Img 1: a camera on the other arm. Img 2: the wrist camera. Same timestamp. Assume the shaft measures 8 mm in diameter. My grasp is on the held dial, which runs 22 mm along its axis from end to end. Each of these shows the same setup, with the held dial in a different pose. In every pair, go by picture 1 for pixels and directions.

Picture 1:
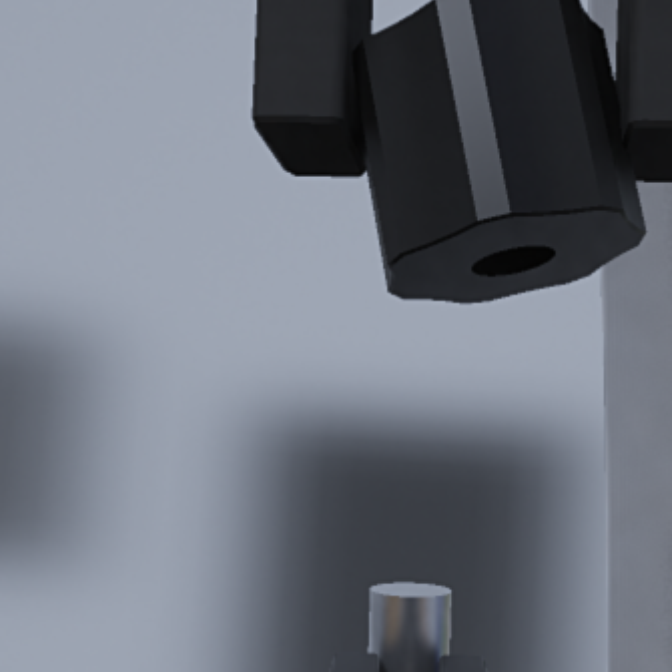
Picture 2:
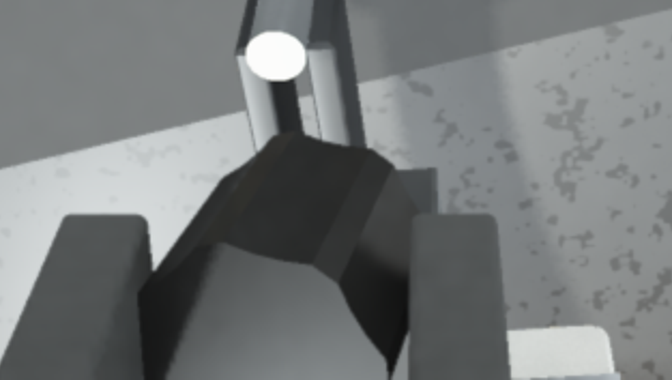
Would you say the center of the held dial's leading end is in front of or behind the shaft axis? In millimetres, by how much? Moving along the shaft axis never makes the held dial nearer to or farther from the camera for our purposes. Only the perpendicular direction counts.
0 mm
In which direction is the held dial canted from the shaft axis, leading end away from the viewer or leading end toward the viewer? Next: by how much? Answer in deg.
toward, 13°
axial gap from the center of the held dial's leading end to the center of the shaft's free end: 32 mm

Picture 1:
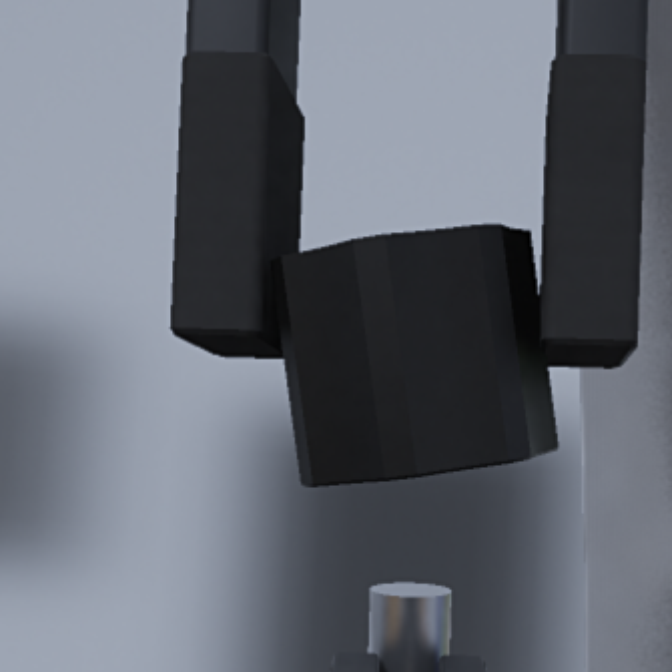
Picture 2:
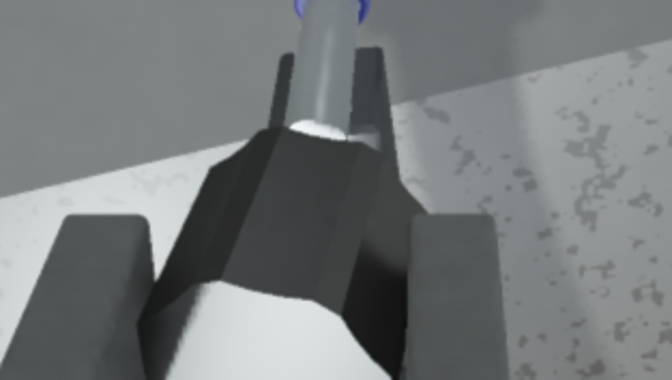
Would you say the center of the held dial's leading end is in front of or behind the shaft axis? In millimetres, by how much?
behind, 1 mm
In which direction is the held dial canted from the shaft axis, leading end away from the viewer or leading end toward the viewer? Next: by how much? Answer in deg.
toward, 1°
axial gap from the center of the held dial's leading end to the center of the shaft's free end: 12 mm
